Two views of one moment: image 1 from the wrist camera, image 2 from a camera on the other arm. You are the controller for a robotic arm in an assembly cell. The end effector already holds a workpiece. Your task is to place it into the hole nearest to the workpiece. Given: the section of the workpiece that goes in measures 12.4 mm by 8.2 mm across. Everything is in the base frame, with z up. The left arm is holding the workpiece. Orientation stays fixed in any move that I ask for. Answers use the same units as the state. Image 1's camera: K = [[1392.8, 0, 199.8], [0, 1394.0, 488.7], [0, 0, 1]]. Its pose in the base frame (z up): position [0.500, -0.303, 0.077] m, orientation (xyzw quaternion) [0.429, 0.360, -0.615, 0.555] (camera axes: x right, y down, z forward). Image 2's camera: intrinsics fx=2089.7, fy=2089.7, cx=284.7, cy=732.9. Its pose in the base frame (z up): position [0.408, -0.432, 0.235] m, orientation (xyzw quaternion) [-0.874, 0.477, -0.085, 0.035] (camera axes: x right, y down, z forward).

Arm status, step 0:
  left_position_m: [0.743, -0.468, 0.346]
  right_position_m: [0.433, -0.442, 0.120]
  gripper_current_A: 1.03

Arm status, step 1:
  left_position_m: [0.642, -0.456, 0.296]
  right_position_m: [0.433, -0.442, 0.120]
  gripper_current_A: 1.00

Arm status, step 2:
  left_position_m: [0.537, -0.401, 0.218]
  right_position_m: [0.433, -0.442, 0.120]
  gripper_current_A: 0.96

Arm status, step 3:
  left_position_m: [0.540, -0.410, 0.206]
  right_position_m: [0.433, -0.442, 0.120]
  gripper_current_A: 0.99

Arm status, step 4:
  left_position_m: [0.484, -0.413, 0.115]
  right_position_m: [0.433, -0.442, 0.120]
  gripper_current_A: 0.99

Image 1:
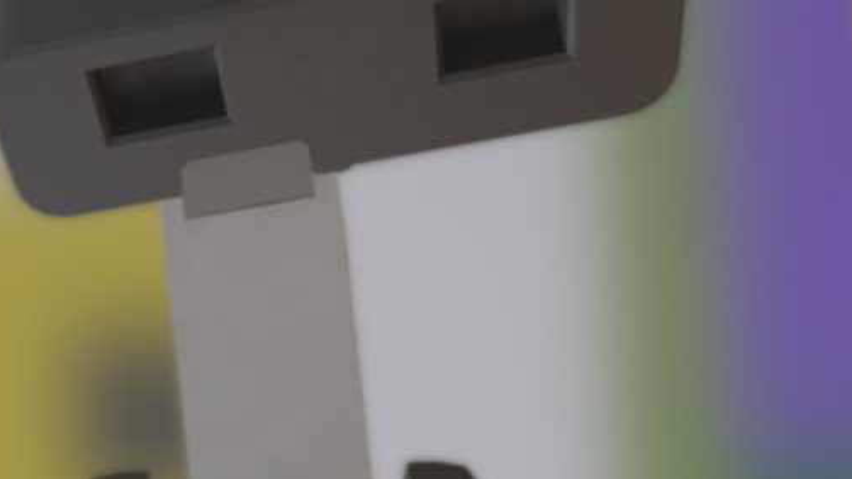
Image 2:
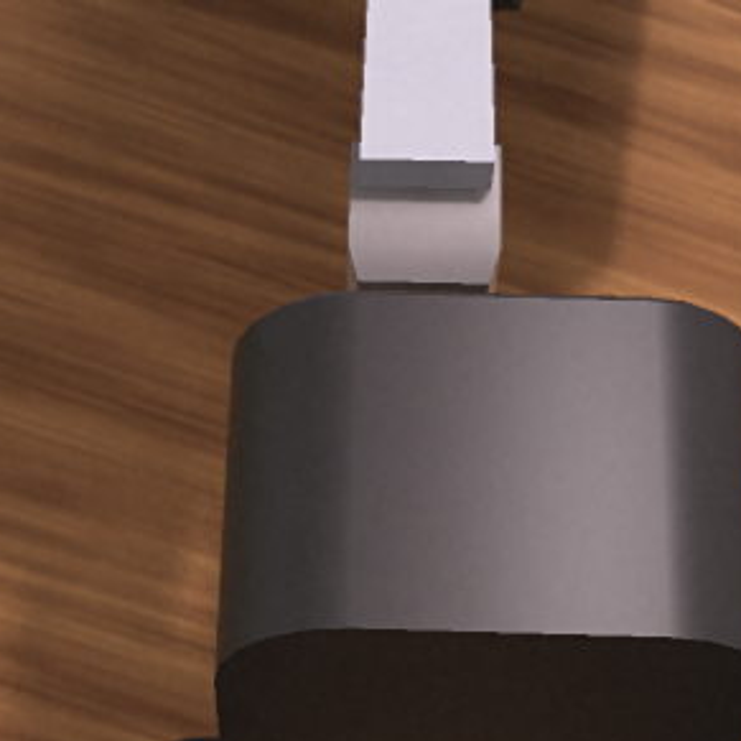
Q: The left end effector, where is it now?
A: [0.484, -0.413, 0.115]
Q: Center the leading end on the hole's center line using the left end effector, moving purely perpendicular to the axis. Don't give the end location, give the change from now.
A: [0.001, 0.002, 0.008]
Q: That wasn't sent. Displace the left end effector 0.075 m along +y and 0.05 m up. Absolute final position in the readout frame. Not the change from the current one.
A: [0.484, -0.338, 0.165]
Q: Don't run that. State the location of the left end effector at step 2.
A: [0.537, -0.401, 0.218]
